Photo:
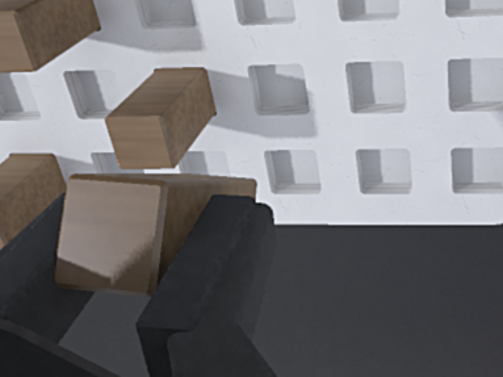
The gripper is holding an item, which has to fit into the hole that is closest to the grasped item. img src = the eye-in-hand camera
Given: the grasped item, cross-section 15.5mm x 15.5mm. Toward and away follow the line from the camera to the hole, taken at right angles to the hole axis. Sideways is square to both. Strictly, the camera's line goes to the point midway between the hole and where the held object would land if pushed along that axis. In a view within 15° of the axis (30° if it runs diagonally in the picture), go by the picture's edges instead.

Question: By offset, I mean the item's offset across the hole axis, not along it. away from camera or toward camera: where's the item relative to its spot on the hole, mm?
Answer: toward camera, 5.1 mm
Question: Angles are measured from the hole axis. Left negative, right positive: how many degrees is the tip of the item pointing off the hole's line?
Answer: 21°
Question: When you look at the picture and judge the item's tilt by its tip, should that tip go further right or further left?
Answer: The tip should go further left.
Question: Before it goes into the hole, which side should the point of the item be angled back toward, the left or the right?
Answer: It should be angled back toward the left.
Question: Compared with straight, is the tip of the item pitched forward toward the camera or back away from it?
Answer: The tip is pitched back away from the camera.
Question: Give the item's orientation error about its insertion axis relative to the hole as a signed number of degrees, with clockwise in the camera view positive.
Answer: 4°
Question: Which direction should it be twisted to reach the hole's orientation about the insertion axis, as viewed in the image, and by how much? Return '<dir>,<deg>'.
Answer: counterclockwise,4
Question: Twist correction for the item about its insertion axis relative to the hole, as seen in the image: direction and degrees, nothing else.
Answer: counterclockwise 4°
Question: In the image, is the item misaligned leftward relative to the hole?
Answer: No
